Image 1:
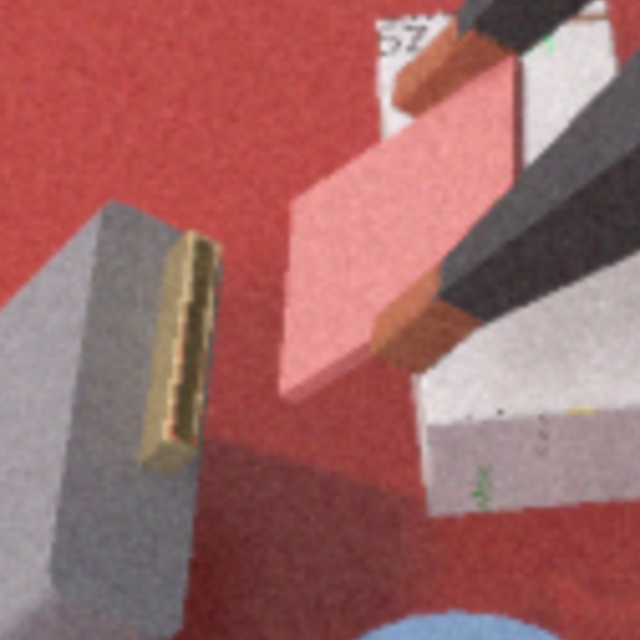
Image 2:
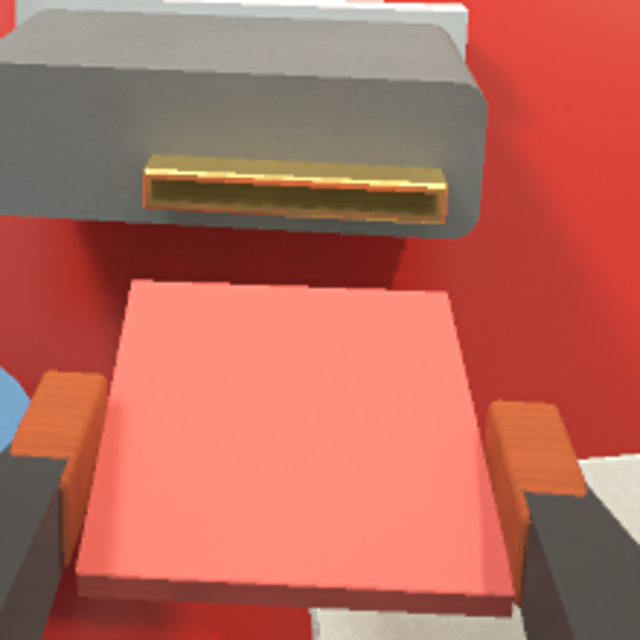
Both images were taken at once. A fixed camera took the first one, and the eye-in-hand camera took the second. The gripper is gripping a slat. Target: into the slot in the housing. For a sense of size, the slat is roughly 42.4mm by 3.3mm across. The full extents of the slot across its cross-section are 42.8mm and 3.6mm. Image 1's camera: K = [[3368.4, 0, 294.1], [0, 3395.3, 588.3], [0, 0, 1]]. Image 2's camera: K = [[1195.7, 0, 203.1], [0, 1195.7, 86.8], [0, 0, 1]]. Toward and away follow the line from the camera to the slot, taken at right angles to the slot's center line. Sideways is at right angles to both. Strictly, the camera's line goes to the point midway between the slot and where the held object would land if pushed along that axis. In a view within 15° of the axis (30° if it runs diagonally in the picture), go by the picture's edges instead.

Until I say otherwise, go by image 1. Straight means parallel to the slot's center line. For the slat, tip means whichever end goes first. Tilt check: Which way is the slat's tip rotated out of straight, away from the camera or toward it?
The tip is rotated 8° toward the camera.
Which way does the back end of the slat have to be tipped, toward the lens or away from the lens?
Toward the lens
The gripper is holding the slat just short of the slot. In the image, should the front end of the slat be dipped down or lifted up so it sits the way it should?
down
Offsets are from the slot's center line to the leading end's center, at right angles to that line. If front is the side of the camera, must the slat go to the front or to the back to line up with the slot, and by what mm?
To the front, 4.0 mm.
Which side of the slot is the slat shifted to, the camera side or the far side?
The far side, 4.0 mm.
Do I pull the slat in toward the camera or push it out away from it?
Pull it in toward the camera, 4.0 mm.
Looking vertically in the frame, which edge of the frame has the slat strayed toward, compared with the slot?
The bottom edge
